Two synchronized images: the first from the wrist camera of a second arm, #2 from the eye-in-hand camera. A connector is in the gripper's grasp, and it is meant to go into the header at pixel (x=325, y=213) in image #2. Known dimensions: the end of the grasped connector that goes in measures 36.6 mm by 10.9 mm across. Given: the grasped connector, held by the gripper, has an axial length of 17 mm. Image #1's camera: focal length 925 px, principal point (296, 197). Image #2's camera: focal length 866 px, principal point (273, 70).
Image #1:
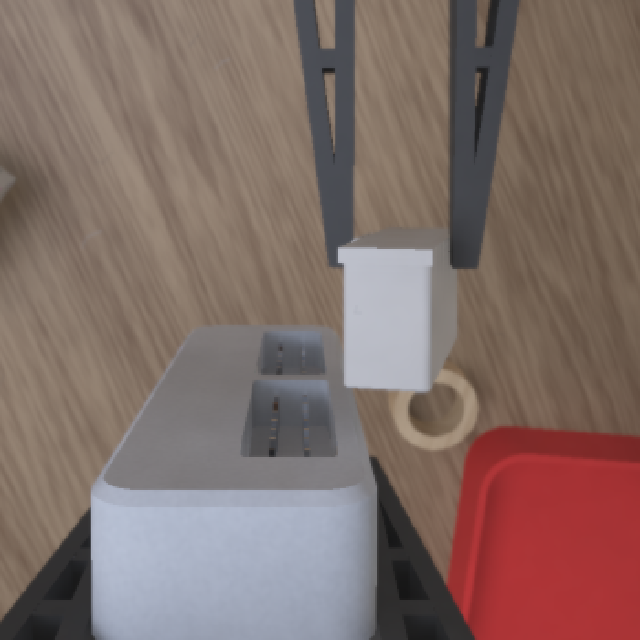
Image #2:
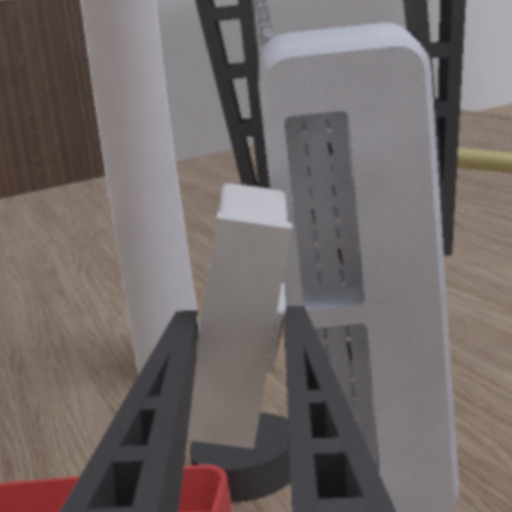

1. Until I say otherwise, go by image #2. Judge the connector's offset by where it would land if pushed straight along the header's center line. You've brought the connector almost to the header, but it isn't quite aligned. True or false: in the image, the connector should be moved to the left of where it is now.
False

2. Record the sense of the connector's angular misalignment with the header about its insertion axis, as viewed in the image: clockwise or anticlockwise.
clockwise

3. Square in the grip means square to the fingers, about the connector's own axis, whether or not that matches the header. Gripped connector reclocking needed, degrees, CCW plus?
+11°

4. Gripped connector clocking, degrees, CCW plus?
-11°

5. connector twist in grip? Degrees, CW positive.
+11°

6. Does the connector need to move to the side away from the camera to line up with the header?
No

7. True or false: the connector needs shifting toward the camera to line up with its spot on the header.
True
